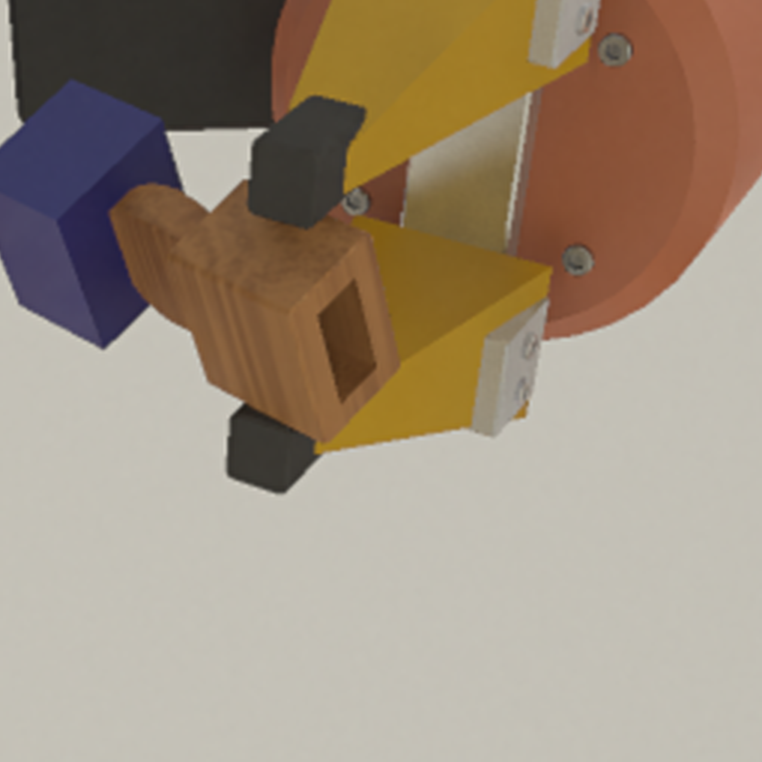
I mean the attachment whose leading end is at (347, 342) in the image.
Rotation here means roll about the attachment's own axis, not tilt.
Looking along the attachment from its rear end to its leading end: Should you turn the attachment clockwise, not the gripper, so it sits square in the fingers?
No
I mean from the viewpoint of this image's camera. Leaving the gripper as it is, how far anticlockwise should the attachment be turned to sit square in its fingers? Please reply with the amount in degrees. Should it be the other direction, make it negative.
-24
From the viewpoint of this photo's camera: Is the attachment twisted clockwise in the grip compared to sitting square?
No
